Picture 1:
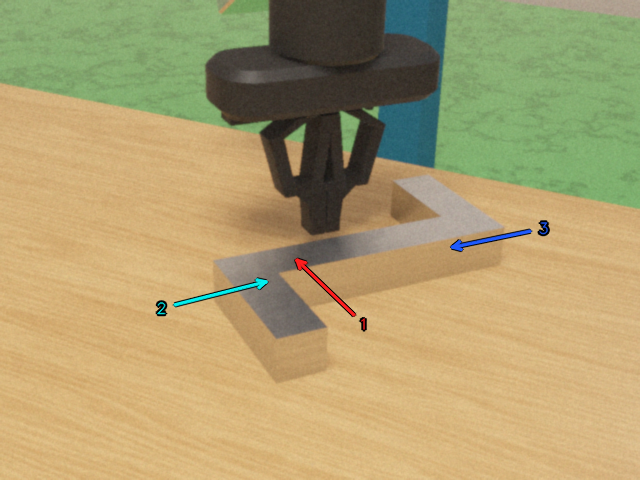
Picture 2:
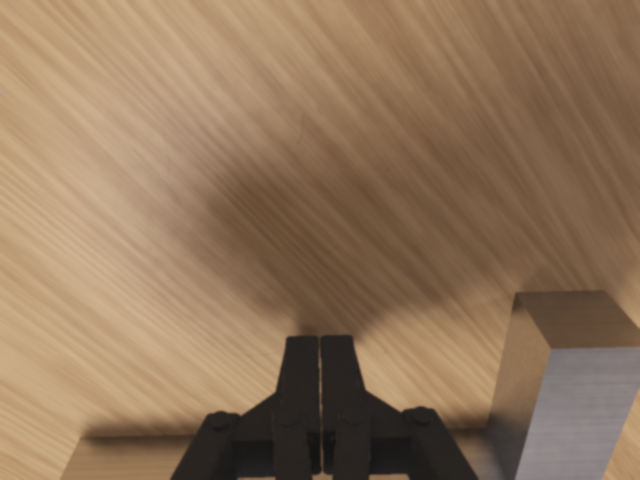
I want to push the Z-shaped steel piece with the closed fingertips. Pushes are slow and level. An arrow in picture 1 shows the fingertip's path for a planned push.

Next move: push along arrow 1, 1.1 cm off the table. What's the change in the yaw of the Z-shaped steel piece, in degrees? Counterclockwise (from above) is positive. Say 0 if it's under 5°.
-19
